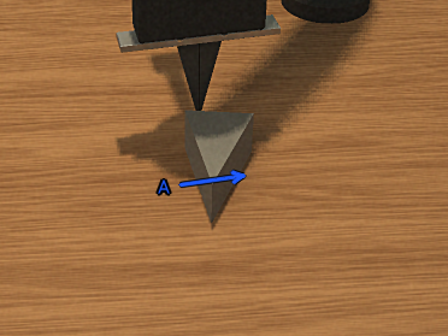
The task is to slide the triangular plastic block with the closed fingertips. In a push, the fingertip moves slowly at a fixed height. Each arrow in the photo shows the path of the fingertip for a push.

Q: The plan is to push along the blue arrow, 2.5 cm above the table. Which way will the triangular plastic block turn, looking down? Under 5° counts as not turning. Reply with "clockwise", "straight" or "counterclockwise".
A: counterclockwise
